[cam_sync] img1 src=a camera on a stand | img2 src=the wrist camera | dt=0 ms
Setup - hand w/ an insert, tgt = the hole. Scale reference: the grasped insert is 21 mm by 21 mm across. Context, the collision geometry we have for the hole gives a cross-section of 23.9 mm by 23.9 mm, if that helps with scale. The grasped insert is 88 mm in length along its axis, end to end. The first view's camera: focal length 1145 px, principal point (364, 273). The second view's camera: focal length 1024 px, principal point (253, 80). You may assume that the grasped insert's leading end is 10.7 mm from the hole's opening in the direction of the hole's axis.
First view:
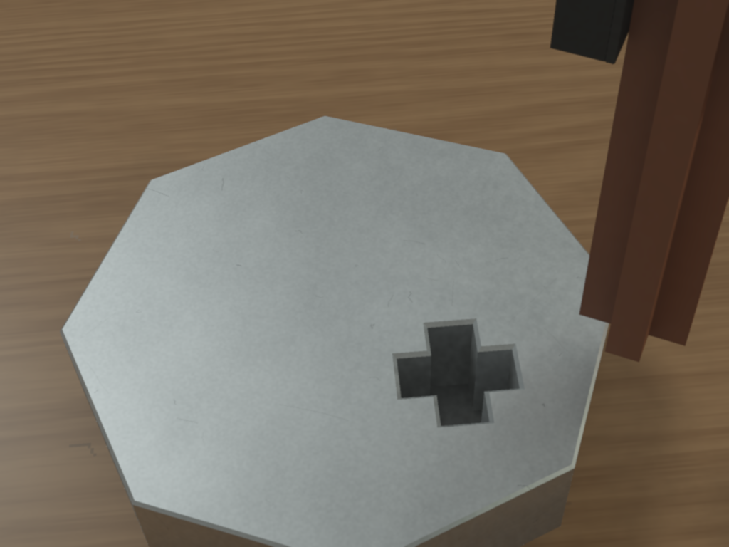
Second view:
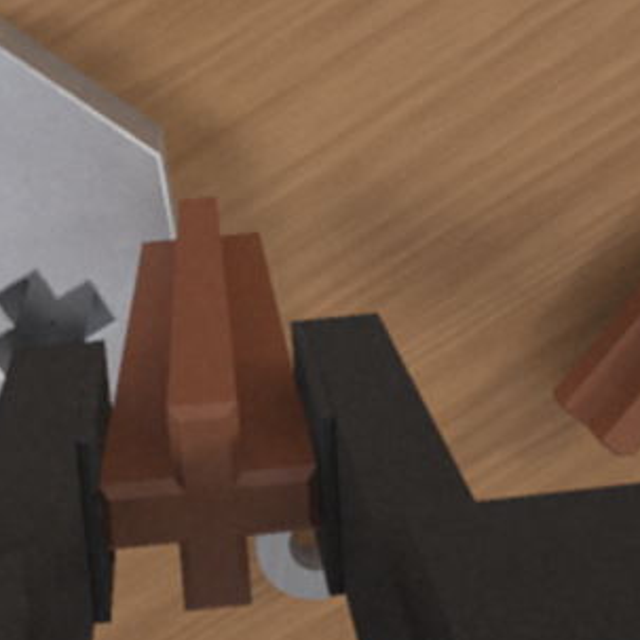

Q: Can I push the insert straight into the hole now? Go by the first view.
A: No. Swing the insert's rear end 4° towards the camera, pivoting on its tip. Roll it 28° counterclockwise, as seen from its rear end. Shift the insert 32.8 mm left and 11.8 mm towards the camera. Then slide it straight in.

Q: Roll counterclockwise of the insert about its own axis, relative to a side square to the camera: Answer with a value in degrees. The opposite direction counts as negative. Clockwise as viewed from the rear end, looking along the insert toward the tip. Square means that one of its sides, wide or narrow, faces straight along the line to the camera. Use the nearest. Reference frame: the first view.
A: -5
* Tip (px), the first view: (634, 321)
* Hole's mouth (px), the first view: (457, 371)
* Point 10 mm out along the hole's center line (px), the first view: (459, 342)
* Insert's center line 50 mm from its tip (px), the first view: (680, 125)
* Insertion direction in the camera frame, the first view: [0.03, 0.62, 0.78]
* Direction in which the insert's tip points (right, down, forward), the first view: [0.02, 0.67, 0.74]
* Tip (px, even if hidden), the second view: (202, 253)
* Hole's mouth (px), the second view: (49, 335)
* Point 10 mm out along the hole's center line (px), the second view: (43, 358)
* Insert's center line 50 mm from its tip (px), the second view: (205, 360)
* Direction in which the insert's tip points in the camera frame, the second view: [-0.06, -0.12, 0.99]
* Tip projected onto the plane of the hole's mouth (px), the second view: (200, 234)
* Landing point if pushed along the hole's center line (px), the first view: (626, 352)

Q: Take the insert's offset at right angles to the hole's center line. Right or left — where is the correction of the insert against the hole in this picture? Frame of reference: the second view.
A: Left

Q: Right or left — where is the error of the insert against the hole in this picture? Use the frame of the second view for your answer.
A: Right
